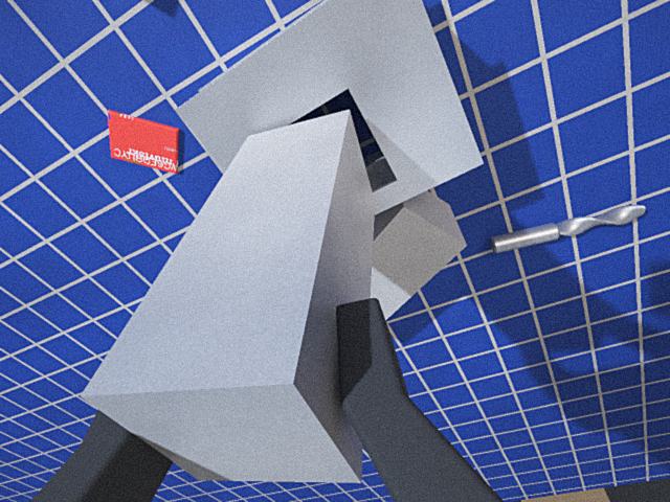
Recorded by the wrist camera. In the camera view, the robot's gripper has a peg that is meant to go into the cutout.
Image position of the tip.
(314, 170)
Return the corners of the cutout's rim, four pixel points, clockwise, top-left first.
(255, 144), (348, 88), (397, 180), (312, 222)
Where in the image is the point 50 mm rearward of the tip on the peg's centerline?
(286, 267)
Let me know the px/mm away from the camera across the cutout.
2.6
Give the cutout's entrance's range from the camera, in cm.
13.8 cm
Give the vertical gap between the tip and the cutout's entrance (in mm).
2.8 mm
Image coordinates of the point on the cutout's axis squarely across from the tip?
(328, 166)
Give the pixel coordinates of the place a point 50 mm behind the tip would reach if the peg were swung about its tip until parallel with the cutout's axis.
(300, 257)
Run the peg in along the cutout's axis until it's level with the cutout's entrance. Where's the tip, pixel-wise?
(315, 167)
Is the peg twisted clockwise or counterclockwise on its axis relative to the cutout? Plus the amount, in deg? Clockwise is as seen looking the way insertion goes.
clockwise, 14 degrees
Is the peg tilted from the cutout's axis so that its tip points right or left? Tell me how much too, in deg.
right, 4 degrees
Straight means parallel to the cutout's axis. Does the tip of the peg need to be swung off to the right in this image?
No.
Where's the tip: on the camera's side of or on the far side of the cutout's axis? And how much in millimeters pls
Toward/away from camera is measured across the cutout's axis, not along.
far side, 2.3 mm
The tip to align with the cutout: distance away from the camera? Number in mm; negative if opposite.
-2.3
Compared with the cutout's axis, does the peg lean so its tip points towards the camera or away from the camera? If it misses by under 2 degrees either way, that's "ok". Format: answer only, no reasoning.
towards
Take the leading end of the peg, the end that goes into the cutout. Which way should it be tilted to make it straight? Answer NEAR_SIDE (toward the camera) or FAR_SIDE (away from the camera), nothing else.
FAR_SIDE
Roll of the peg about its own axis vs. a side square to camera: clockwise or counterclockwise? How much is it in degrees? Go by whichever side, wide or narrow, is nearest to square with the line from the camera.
counterclockwise, 33 degrees
